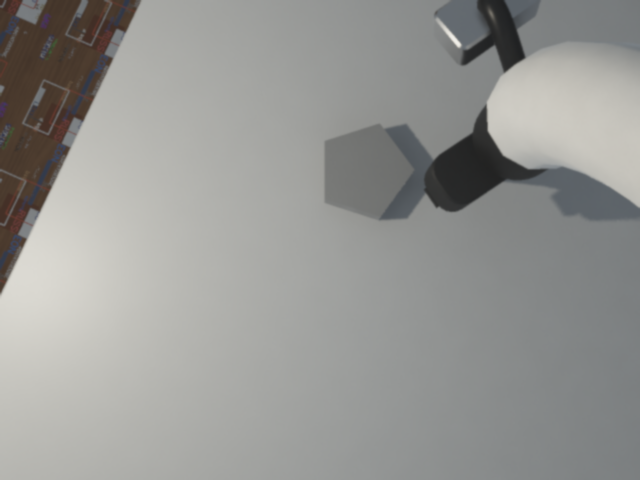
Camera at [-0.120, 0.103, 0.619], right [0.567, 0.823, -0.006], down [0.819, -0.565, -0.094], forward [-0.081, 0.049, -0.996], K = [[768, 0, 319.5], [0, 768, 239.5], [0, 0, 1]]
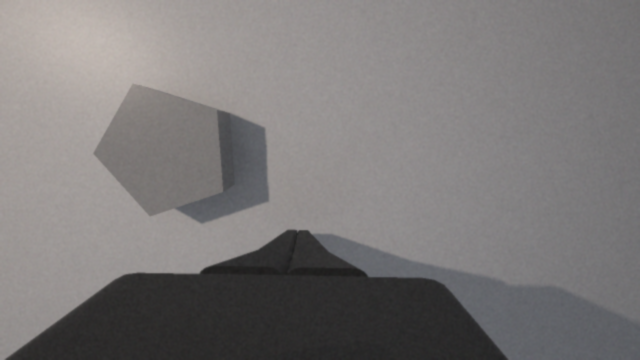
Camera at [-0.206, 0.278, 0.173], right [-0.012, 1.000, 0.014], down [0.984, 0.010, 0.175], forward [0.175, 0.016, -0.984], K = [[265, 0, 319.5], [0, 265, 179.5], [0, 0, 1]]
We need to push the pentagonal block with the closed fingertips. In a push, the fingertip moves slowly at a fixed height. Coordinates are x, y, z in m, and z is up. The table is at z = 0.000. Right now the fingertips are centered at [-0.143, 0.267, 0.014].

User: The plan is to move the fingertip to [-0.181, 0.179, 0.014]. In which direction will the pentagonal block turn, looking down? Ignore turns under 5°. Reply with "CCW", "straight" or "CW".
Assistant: CW

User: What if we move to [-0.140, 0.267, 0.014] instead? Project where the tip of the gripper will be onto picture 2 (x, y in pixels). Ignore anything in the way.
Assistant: [297, 238]

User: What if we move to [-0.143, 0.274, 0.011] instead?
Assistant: [309, 233]

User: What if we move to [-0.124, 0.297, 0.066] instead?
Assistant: [355, 316]

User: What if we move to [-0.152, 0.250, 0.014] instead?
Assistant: [269, 220]
